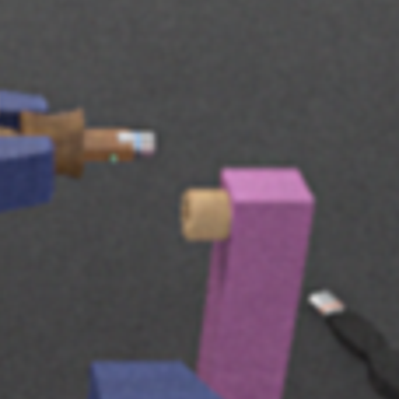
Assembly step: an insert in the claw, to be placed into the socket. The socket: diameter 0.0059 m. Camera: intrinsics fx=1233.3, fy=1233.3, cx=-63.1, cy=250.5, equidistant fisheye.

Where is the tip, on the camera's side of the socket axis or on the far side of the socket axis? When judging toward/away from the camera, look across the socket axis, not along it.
Far side
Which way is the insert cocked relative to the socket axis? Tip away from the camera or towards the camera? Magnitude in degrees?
Unclear from this view: probably between 20° towards and 13° away. A closer look or another angle would help.
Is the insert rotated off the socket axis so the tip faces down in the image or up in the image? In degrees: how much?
0°
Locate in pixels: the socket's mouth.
[187, 214]
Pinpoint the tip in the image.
[152, 145]
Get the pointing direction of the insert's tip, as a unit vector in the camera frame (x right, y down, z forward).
[1.00, -0.01, 0.00]
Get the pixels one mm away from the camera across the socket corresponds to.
0.9
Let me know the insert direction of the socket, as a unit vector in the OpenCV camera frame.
[1.00, -0.01, -0.01]
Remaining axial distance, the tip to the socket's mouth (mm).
4.2 mm
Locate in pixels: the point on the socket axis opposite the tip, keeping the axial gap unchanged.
[167, 214]
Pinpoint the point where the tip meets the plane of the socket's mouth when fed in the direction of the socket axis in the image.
[171, 145]
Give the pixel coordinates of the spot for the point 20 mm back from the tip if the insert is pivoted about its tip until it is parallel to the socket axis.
[62, 145]
